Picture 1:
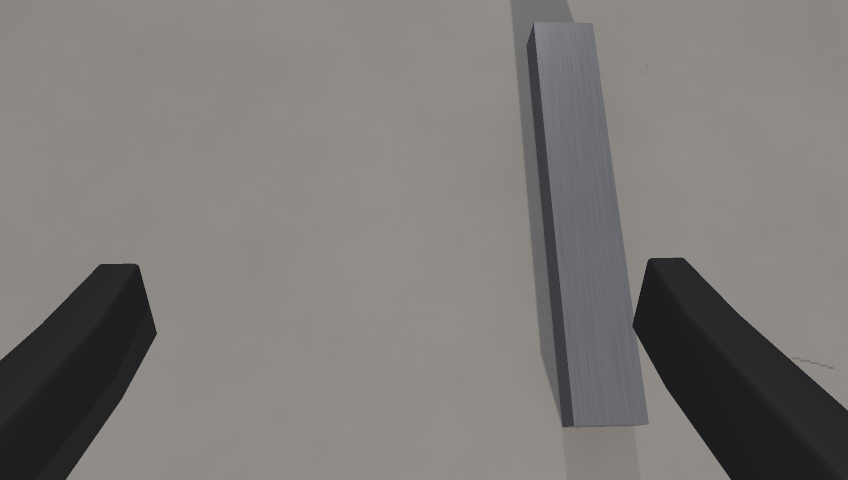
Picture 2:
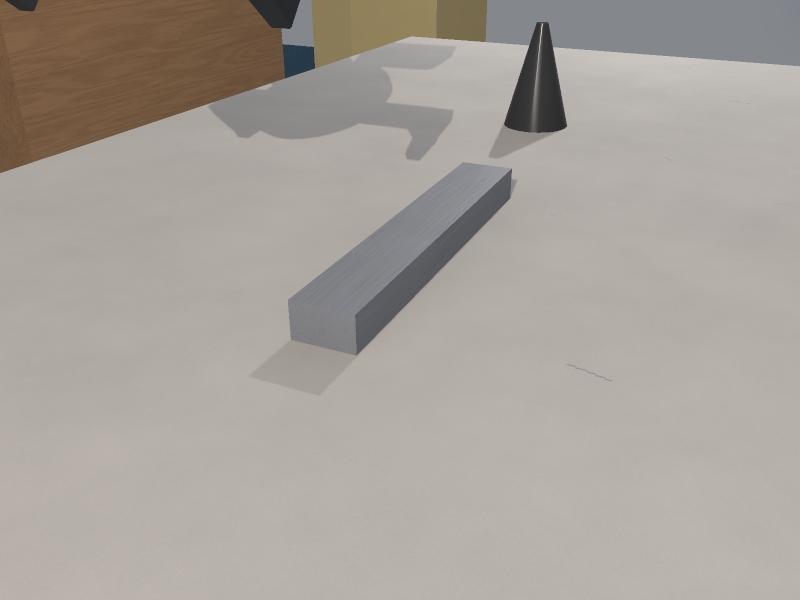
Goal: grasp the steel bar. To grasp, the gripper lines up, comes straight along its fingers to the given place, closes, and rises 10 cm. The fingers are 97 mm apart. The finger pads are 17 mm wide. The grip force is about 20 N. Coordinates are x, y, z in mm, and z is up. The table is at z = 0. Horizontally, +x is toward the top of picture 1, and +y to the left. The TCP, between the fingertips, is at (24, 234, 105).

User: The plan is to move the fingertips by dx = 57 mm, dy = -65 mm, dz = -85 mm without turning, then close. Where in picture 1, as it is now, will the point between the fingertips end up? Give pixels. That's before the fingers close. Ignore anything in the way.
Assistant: (579, 204)

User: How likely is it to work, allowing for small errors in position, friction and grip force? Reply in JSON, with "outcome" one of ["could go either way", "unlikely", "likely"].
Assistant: {"outcome": "could go either way"}
